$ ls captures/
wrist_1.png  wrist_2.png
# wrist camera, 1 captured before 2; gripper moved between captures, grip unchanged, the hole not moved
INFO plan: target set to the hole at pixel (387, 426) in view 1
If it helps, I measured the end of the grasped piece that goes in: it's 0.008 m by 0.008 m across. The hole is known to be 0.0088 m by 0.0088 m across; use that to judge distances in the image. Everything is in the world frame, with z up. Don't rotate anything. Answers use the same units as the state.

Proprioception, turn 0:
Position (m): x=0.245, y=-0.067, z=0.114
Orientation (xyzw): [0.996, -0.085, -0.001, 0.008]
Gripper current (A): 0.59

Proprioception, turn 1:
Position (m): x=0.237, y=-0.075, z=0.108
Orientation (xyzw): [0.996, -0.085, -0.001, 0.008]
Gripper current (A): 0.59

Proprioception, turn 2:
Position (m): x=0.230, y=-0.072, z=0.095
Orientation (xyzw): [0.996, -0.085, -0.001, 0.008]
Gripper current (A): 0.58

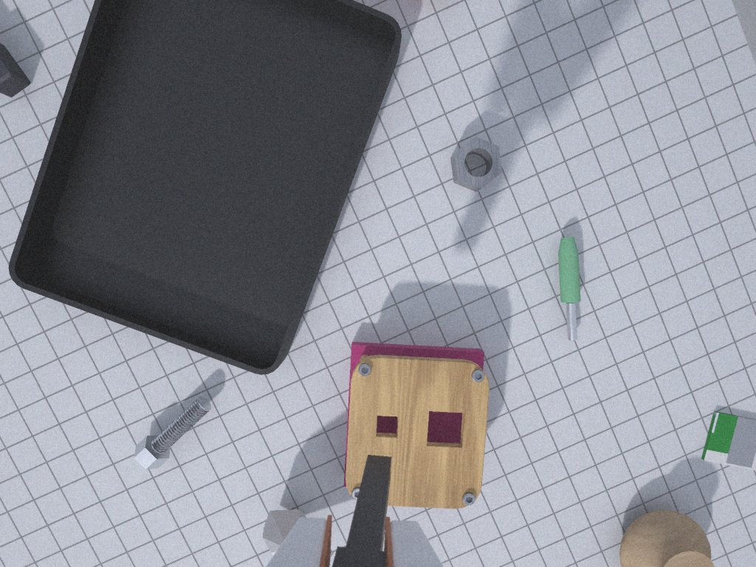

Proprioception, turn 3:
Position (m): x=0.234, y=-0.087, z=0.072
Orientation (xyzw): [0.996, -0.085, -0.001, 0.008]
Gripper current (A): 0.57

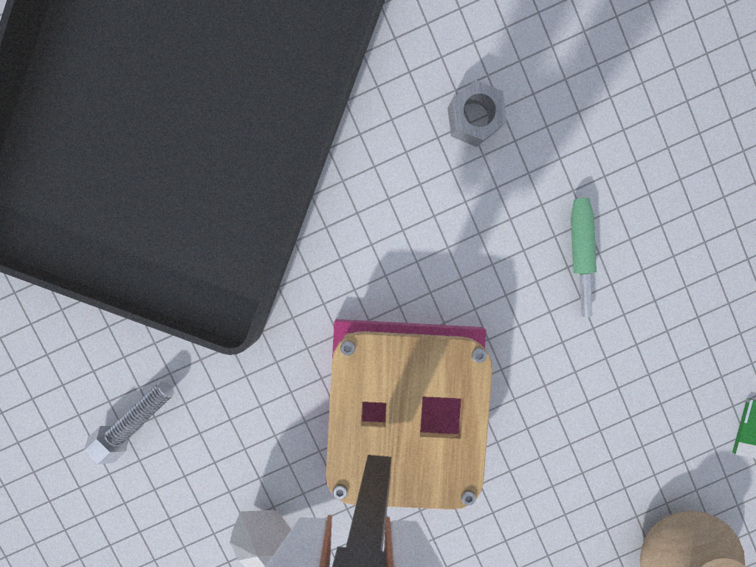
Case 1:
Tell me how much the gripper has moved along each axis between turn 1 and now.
x=-0.003, y=-0.012, z=-0.036
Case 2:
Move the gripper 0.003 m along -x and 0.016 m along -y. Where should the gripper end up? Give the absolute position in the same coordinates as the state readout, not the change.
x=0.231, y=-0.103, z=0.072
